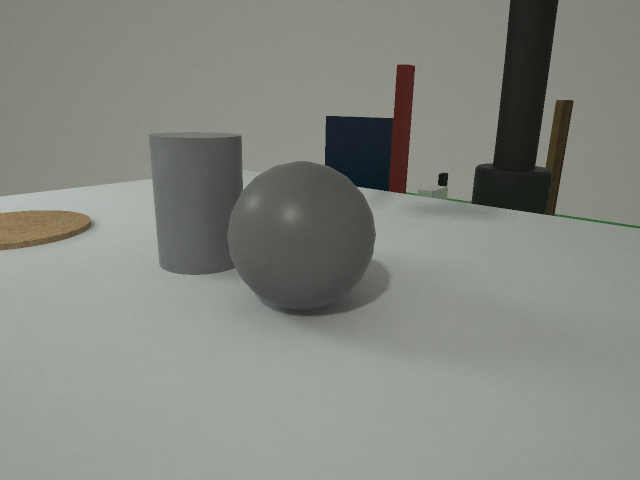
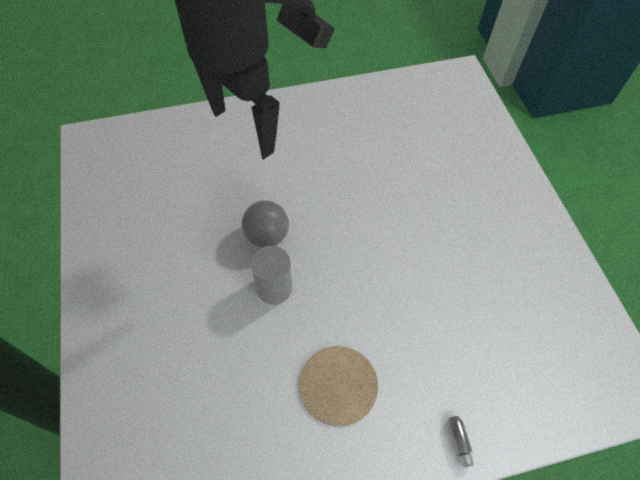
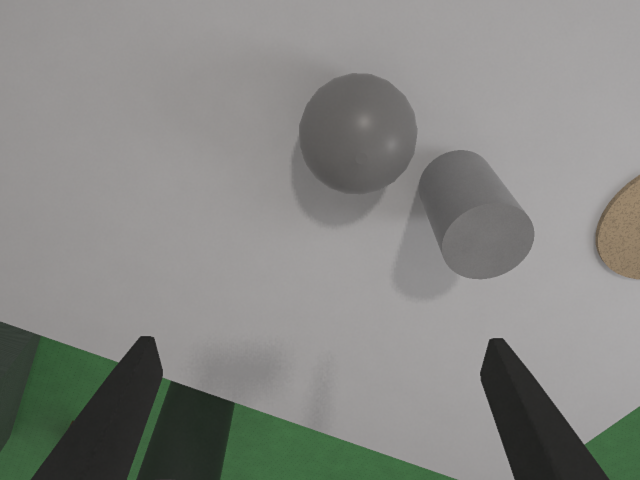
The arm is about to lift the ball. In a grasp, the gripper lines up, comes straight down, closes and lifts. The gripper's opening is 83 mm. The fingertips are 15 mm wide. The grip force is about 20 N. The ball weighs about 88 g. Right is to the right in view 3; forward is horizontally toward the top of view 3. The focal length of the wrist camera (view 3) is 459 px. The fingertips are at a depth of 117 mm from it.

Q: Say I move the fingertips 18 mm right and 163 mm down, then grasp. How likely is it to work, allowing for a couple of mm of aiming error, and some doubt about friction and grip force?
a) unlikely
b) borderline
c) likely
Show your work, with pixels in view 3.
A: Open fingertips: (280, 134) and (430, 135)
Their height above the table: 34 mm
Way in: clear.
The fingers overlap it by 31 mm from their tips.
Width at the pads: 65 mm
Once gripped, the pads press on it about 5° from head-on.
Weight: about 88 g
Center of mass: (357, 135), 1 mm horizontally from the middle of where it's gripped
The pads can hold that.
Answer: c
